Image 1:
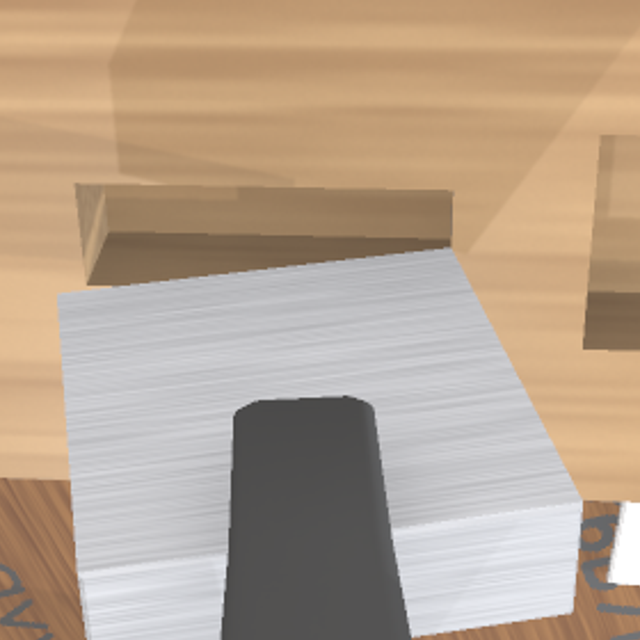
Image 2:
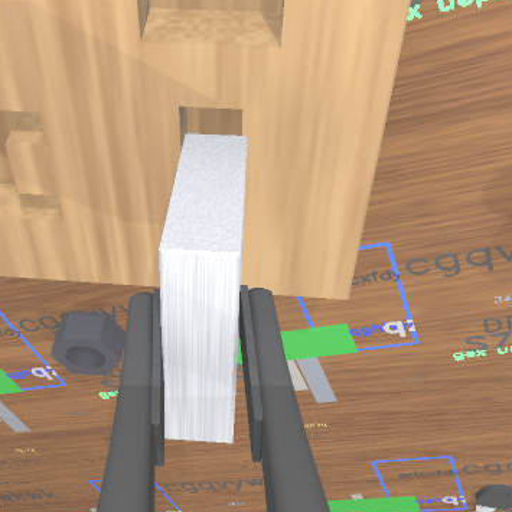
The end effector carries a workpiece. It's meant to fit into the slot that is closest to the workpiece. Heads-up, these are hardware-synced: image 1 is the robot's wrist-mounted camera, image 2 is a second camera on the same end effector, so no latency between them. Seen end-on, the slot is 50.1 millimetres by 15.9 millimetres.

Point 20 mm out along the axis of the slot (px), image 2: [204, 235]
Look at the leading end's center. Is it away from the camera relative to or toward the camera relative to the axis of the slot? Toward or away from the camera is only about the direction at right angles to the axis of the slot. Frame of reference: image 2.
Toward
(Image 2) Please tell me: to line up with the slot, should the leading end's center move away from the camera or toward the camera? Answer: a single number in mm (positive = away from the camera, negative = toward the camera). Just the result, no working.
+1
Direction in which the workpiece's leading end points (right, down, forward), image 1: [-0.17, -0.51, 0.84]
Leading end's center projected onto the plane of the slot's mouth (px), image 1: [272, 254]
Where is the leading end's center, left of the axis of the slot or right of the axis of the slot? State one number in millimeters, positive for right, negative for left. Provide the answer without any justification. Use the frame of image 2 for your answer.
+2
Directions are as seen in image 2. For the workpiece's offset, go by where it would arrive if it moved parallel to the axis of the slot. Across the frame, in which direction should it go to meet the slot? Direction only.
left
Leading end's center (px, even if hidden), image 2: [214, 221]
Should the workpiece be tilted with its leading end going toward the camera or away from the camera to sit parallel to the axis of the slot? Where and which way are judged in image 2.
Toward
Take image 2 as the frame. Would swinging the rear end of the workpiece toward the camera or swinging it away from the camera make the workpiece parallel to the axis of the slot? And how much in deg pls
15 degrees away
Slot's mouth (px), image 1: [263, 239]
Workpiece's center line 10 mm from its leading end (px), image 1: [271, 363]
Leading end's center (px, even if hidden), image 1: [259, 318]
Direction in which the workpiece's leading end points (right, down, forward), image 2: [0.09, -0.50, 0.86]
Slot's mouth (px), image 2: [211, 180]
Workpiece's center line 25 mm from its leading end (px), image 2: [207, 279]
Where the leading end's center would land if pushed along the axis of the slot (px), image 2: [219, 178]
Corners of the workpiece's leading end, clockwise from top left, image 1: [61, 294], [446, 249], [443, 340], [73, 386]
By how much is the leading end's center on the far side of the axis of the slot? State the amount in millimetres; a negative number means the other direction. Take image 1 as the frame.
+2
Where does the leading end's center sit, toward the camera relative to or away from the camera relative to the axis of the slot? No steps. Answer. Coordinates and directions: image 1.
Away
